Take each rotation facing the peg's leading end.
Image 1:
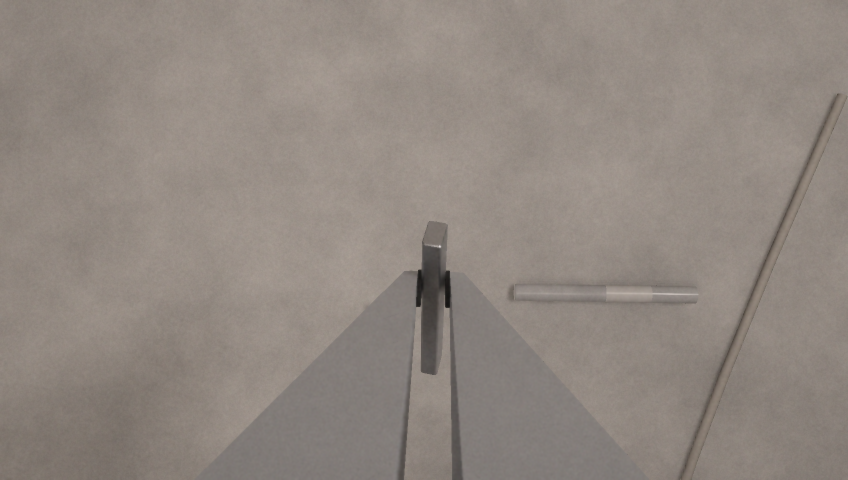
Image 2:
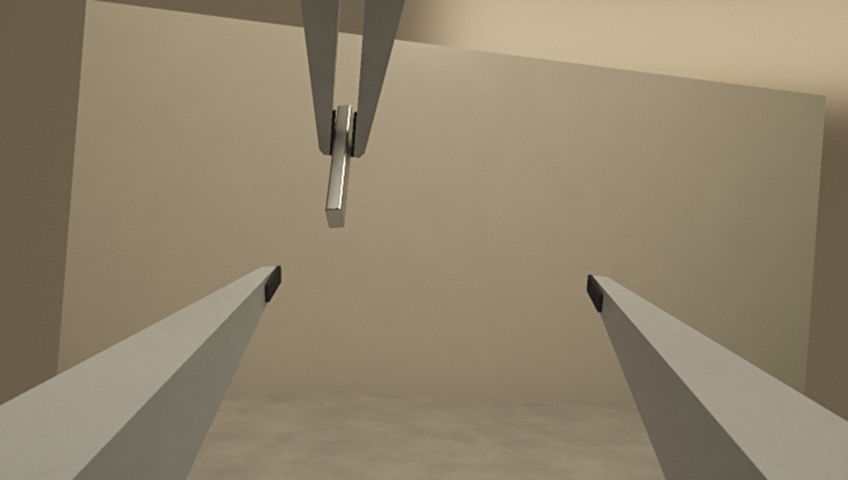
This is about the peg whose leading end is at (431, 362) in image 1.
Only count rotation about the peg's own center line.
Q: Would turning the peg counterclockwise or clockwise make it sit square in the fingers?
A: clockwise
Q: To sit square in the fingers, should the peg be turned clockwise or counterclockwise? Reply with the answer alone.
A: clockwise
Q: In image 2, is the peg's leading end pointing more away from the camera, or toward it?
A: toward
